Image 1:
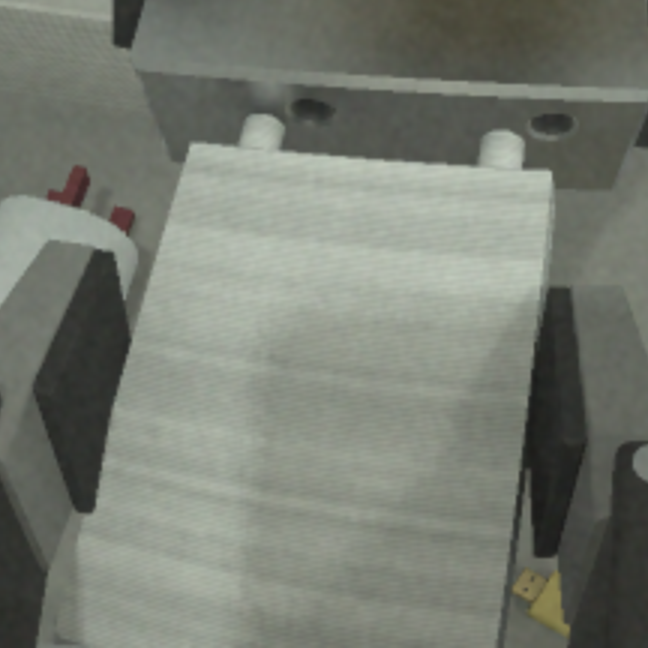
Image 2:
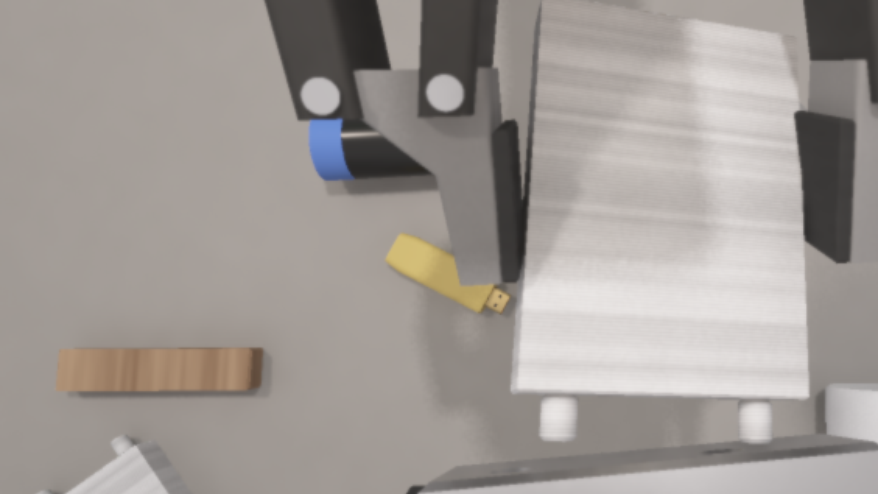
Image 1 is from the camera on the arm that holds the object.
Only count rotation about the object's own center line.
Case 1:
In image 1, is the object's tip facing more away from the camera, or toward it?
Away

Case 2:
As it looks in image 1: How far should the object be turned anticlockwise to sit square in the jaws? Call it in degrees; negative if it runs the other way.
-10

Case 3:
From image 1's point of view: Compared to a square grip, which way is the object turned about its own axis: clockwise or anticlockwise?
Anticlockwise

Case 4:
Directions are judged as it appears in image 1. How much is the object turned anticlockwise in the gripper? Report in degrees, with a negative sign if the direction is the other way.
10
